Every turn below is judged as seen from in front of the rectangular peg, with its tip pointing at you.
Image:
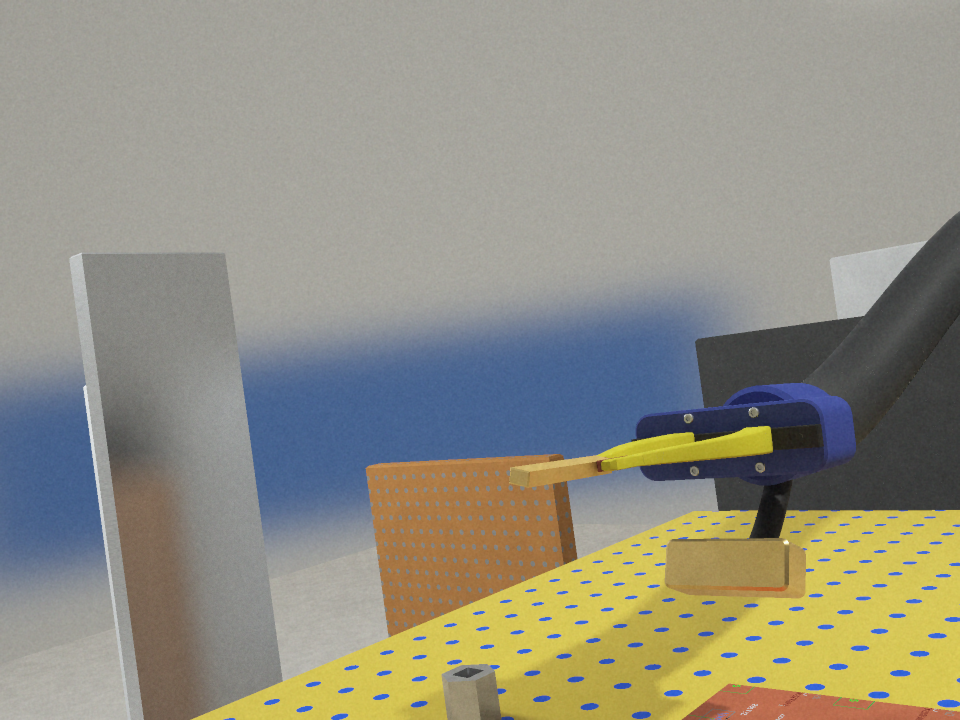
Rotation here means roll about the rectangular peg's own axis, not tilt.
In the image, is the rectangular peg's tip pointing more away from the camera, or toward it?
Toward
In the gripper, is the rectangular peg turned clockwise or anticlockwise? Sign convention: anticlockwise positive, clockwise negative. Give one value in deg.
-14
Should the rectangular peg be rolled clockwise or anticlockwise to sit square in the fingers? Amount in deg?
14° anticlockwise
